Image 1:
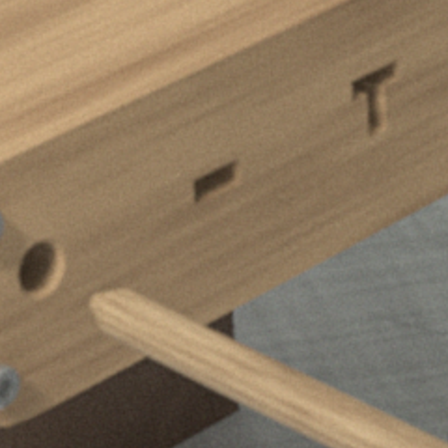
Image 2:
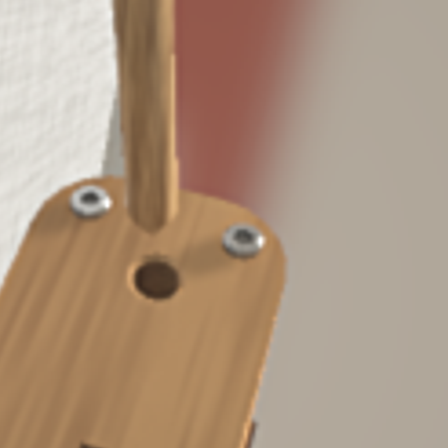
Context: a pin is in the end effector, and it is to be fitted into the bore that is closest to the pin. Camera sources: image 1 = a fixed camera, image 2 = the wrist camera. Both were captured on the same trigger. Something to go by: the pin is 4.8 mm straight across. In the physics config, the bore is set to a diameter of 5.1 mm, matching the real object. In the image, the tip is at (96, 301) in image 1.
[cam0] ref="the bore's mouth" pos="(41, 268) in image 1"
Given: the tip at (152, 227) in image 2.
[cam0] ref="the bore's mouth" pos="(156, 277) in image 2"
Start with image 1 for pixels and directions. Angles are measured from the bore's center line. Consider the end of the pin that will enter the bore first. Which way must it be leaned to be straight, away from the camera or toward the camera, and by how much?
Away from the camera, 4°
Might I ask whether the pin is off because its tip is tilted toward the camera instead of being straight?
Yes
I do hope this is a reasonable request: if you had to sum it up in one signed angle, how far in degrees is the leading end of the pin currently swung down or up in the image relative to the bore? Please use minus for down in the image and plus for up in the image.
+2°
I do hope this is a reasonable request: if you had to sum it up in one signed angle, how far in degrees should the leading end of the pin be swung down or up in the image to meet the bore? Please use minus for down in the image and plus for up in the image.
-2°
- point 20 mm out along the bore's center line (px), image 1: (192, 333)
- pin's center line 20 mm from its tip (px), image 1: (258, 381)
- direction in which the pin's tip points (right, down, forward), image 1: [-0.62, -0.28, 0.73]
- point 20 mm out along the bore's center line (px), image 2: (168, 144)
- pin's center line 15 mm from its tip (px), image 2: (147, 120)
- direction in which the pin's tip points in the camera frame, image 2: [0.08, 0.58, 0.81]
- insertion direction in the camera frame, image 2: [0.00, 0.59, 0.81]
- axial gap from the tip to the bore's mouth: 7.6 mm
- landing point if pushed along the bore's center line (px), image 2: (149, 273)
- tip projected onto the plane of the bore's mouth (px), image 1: (41, 278)
